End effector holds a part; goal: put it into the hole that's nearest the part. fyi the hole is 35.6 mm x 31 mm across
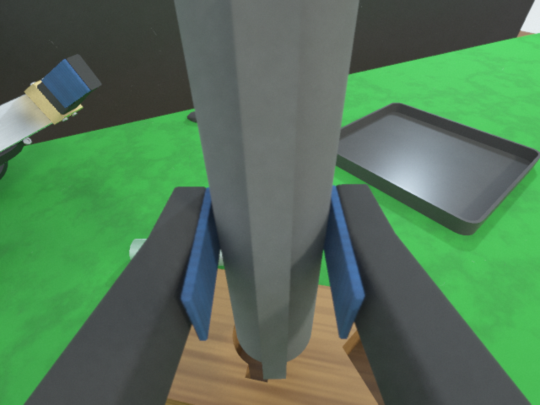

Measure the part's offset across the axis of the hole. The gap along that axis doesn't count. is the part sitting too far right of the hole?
yes

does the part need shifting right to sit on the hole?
no

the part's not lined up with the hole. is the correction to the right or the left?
to the left

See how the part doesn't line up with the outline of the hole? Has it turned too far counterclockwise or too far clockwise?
counterclockwise

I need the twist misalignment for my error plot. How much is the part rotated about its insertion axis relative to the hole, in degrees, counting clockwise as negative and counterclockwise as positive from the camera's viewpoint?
12°

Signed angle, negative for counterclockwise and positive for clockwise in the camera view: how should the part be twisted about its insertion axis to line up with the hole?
12°

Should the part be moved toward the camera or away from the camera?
away from the camera

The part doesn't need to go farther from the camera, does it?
Yes, it does.

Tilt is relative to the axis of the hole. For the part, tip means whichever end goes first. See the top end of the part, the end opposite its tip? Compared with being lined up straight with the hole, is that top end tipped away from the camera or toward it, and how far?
Away from the camera, 3 degrees.

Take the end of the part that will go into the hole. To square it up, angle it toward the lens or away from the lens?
Away from the lens
